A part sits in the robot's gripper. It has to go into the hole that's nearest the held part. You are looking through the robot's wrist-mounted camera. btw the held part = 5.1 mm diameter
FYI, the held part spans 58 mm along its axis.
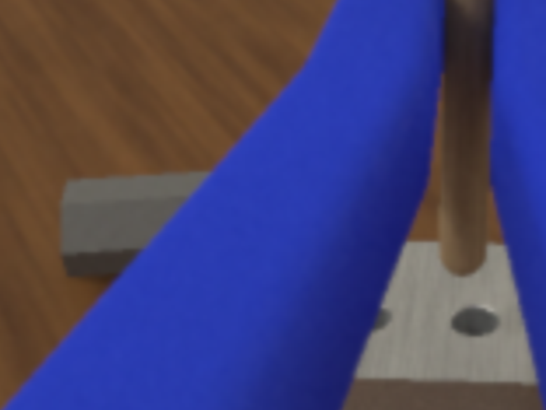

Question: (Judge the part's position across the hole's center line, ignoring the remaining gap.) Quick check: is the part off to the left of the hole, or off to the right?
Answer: It's off to the left.
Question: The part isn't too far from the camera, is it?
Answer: No, it isn't.
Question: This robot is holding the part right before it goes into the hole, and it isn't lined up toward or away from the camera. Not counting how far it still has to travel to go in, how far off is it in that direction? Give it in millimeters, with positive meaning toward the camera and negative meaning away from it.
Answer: +2.4 mm
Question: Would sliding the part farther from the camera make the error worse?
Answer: No
